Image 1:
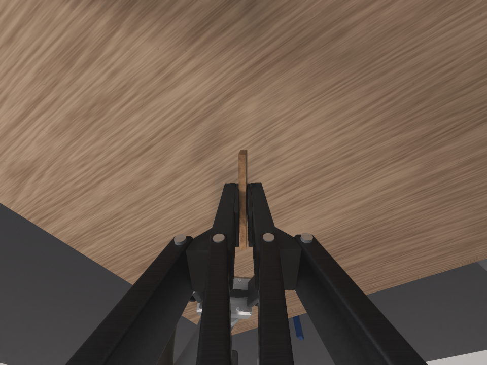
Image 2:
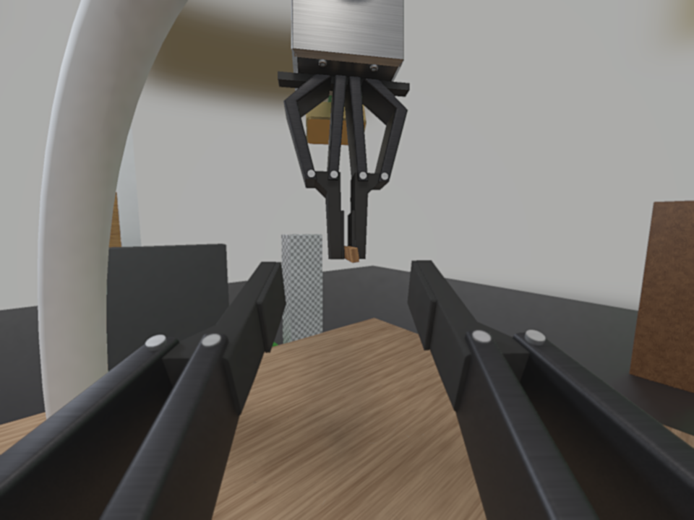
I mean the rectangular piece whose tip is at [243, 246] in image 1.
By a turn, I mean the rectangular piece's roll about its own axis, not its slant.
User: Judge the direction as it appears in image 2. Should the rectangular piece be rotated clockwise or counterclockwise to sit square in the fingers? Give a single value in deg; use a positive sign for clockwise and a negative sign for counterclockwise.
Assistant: 9
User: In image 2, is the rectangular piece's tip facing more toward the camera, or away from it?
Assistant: toward
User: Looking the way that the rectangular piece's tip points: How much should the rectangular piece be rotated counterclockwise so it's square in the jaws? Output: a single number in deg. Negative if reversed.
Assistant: 9
